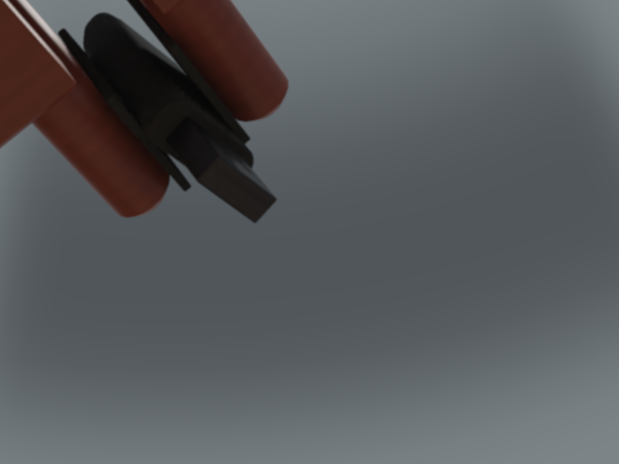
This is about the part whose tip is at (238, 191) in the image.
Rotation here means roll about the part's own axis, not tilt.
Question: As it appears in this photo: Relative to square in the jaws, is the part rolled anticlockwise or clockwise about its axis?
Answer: anticlockwise
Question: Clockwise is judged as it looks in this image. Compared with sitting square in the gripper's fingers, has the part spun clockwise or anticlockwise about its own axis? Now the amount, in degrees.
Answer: anticlockwise, 11 deg
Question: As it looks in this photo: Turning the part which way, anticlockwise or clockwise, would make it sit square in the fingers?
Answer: clockwise
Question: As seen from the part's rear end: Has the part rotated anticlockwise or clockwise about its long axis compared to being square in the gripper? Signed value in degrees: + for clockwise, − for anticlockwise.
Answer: 11
